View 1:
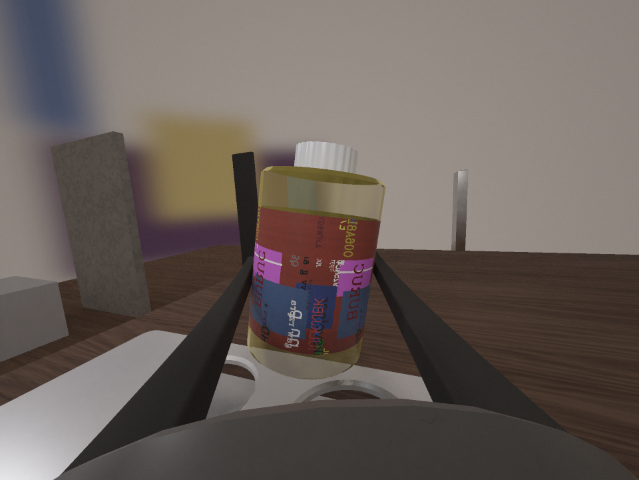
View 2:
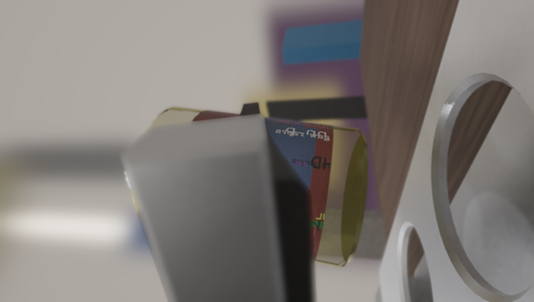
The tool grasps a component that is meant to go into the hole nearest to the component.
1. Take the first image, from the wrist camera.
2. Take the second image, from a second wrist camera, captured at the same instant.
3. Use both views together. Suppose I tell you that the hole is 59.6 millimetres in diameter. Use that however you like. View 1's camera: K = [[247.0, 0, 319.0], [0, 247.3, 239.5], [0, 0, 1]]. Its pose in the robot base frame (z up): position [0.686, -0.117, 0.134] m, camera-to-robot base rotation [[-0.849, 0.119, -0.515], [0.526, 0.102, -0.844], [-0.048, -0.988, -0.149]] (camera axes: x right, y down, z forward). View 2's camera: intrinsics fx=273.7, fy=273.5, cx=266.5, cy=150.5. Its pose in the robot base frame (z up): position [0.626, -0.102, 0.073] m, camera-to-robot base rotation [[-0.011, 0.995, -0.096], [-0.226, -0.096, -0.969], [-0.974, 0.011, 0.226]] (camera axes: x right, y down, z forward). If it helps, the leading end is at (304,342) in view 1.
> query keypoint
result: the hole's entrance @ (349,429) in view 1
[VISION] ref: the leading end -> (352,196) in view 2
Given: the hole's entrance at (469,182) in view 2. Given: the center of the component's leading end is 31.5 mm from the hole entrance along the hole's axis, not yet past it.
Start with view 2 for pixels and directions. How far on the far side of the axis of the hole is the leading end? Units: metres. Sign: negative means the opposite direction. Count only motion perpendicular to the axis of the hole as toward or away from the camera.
0.0269
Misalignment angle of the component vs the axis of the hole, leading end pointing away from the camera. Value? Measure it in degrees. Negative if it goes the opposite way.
5.2
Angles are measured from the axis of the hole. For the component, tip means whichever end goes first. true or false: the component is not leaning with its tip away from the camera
false
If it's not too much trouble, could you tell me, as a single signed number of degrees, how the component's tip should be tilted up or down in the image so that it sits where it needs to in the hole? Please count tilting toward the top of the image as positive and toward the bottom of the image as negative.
+8.0°
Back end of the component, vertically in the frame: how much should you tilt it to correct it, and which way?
8.0°, down
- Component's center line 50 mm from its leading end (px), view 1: (315,246)
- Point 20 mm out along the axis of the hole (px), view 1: (347,389)
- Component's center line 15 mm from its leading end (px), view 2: (316,190)
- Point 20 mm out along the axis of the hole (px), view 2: (396,181)
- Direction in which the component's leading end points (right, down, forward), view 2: [0.98, 0.14, -0.15]
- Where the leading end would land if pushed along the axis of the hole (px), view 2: (436,198)
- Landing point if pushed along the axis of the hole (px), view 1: (307,398)
